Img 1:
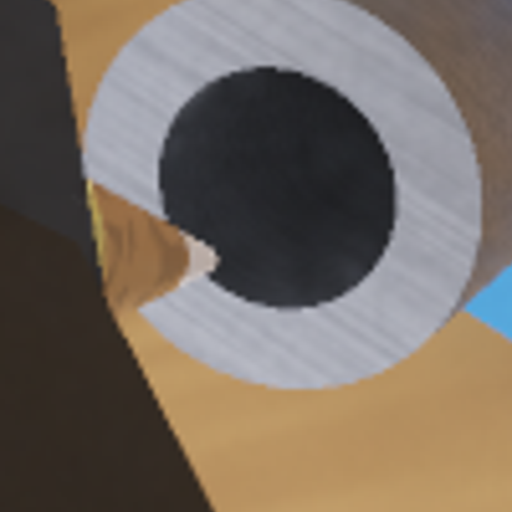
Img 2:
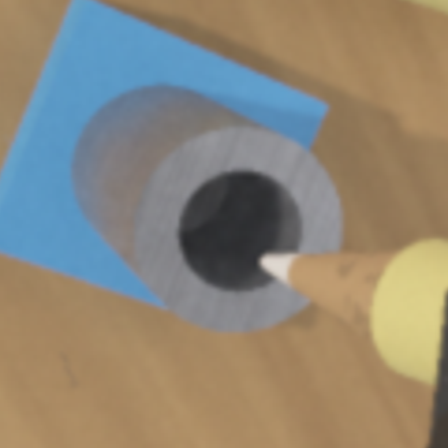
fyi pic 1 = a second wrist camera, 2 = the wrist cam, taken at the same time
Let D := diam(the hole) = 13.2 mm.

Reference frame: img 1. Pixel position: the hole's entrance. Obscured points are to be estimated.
[275, 189]

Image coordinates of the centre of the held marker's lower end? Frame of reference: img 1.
[205, 259]

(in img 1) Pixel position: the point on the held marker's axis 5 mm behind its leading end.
[165, 258]

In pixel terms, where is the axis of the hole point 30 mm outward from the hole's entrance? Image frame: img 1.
[30, 358]

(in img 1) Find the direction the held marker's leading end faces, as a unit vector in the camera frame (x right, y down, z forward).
[0.54, 0.04, 0.84]

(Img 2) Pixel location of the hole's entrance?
[241, 231]

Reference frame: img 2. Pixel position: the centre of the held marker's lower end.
[266, 262]

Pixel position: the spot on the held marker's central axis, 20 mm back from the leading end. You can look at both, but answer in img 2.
[388, 297]

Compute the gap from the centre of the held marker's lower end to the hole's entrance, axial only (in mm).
11 mm

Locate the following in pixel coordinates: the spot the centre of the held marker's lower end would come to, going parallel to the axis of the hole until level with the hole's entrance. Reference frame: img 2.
[236, 238]

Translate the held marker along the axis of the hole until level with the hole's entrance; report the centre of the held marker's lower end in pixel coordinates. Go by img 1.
[287, 201]

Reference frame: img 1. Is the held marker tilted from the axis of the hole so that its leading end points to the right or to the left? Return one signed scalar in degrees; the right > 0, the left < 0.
2

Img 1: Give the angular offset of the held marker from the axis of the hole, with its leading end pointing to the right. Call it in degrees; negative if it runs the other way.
2

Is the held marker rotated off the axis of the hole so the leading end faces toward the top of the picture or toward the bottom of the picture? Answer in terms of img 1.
Down

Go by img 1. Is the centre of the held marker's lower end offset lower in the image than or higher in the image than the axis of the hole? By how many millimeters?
Lower, 1 mm
